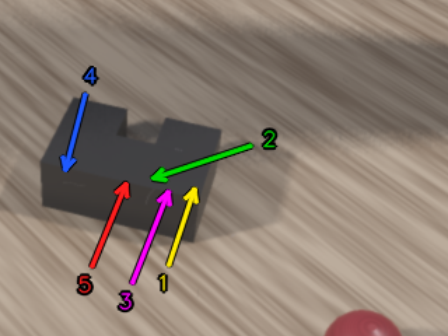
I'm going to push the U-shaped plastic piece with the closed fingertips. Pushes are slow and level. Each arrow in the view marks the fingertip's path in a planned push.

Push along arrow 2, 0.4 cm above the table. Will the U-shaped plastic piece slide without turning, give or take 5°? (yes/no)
no
